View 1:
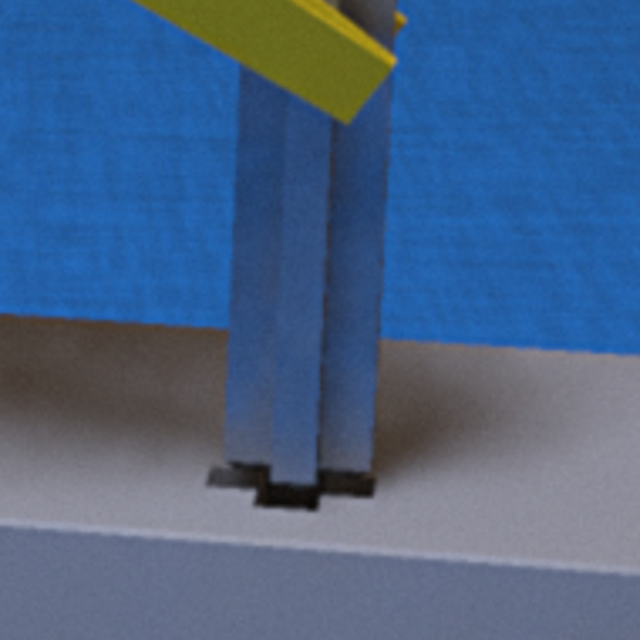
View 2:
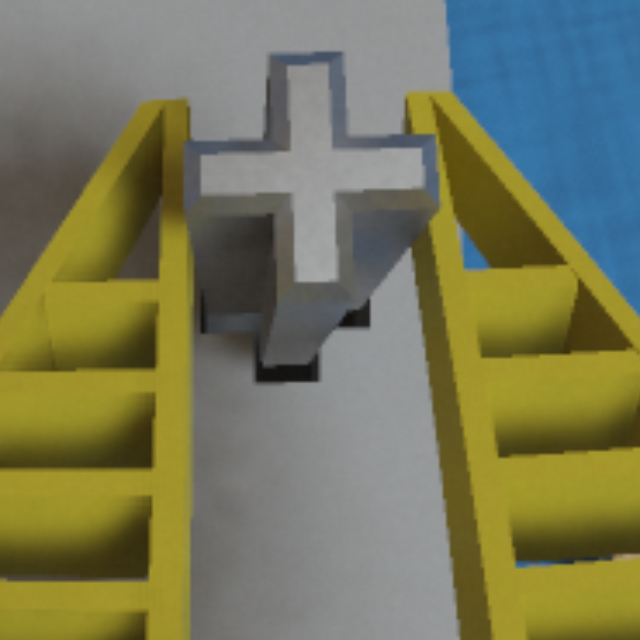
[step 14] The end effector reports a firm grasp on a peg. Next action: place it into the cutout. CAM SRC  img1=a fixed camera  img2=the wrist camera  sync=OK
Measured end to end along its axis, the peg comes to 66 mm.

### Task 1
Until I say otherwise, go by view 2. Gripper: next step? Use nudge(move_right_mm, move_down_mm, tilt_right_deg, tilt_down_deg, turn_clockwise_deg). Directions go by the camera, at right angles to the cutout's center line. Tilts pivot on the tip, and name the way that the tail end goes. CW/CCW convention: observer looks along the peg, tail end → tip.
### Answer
nudge(0.3, 0.6, 0, 0, 0)
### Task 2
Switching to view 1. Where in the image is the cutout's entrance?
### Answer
[291, 482]
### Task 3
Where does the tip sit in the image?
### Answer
[297, 469]
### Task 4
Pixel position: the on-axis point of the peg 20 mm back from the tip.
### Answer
[305, 301]
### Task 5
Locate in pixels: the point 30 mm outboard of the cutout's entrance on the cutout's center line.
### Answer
[302, 230]
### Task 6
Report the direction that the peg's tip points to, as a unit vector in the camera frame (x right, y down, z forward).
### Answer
[0.00, 0.97, 0.26]
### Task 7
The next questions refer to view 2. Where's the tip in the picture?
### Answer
[282, 291]
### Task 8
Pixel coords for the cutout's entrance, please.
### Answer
[285, 298]
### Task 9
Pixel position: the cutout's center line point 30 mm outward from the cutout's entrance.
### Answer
[295, 262]
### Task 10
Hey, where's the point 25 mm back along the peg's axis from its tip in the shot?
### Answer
[290, 260]
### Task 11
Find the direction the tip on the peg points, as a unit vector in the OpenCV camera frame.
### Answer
[0.08, 0.27, 0.96]
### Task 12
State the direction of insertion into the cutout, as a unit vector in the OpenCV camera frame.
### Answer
[0.08, 0.27, 0.96]
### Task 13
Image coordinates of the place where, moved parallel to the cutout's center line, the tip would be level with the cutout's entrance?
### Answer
[282, 293]
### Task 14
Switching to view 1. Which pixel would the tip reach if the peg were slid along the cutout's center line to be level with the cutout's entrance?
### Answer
[297, 482]
